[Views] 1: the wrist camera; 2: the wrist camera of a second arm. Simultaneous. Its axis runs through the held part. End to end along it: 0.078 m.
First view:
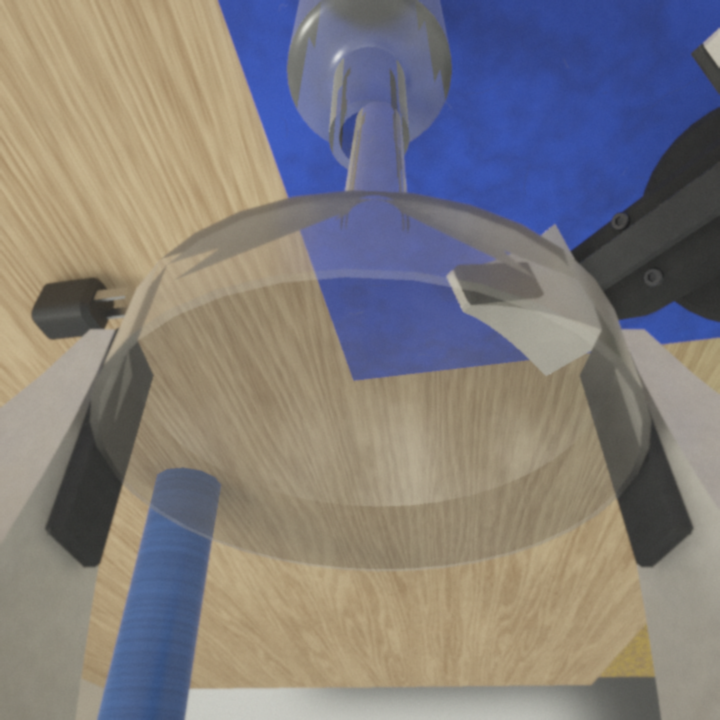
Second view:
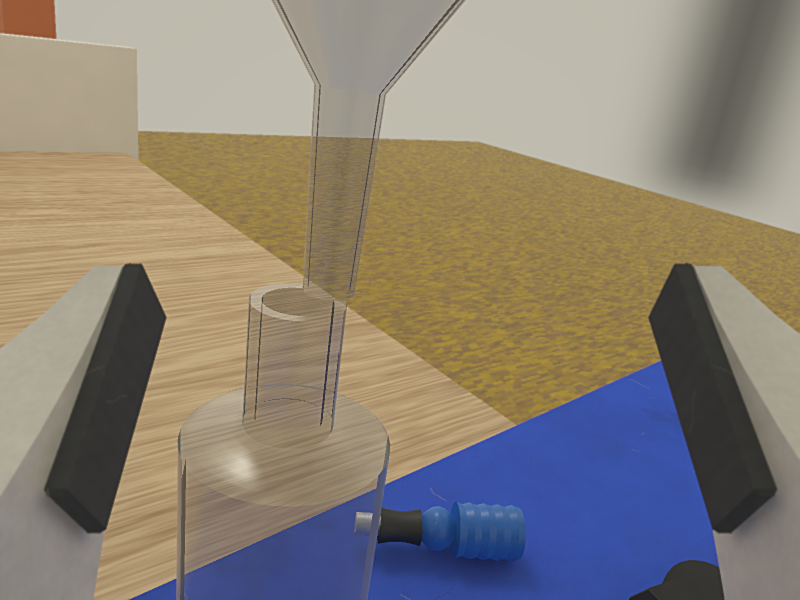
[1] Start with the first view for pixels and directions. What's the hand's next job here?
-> Move the held part 1.9 mm to the left and 4.6 mm further from the camera. Then guide it straight in.
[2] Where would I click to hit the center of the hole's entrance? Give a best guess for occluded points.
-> [369, 139]
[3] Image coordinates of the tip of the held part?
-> [378, 123]
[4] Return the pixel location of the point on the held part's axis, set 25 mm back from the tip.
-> [375, 195]
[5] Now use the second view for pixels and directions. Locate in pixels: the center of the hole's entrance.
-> [298, 301]
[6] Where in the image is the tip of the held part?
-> [328, 291]
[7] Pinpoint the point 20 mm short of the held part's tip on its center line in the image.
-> [341, 175]
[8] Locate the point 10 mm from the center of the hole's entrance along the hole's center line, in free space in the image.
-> [303, 245]
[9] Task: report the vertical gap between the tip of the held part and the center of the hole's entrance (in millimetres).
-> 2.2
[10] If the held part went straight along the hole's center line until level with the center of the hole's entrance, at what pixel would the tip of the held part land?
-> [327, 303]
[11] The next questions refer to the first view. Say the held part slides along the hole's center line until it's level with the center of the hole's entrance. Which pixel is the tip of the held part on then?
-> [378, 117]
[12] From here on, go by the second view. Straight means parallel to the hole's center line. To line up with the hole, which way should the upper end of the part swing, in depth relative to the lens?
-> Toward the lens
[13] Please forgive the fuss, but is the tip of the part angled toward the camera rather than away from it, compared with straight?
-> Yes
